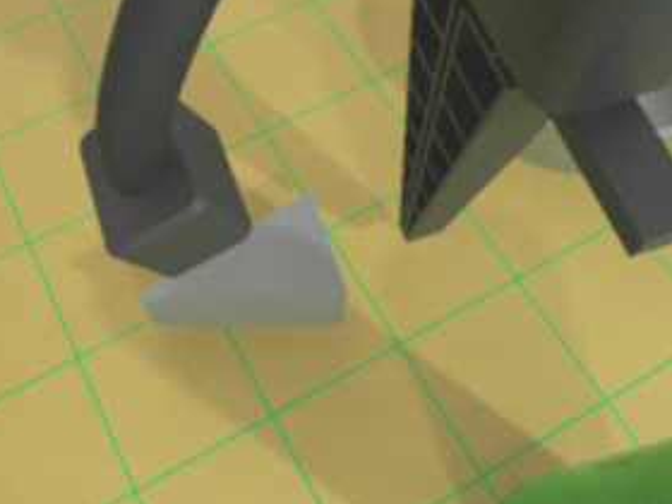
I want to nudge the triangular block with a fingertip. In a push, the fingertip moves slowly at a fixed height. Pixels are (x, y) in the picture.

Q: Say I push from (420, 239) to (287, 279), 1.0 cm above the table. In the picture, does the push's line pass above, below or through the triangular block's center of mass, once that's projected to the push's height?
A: Through it

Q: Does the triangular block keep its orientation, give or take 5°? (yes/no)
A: yes
